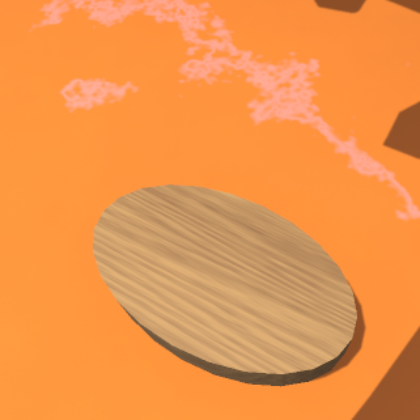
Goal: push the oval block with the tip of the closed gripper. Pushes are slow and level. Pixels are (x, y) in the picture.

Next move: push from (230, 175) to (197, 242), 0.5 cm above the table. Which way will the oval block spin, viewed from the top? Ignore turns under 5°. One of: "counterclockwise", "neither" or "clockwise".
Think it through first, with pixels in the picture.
In the picture, it goes mostly down.
The center of mass is at (223, 281). Projected to the push's height, it's at (224, 287).
The push's line passes left of the center of mass.
Pushing down, left of the center of mass, turns it counterclockwise.
Answer: counterclockwise
